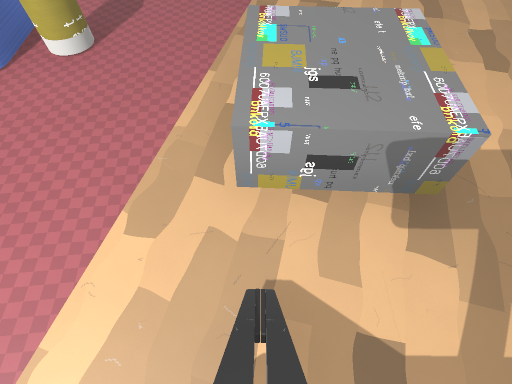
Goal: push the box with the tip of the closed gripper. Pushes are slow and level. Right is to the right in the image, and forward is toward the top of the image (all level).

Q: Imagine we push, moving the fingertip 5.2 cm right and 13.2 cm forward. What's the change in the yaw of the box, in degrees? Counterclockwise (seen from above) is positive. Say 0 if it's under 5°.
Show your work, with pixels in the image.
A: The push goes from (260, 292) to (328, 113).
In the image, it goes mostly up.
The center of mass is at (334, 91). Projected to the push's height, it's at (330, 107).
The push's line passes through the center of mass.
Pushing up, through the center of mass, slides it with almost no turn.
Answer: 0

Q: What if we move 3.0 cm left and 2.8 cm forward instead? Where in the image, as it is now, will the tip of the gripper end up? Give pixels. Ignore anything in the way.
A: (205, 240)
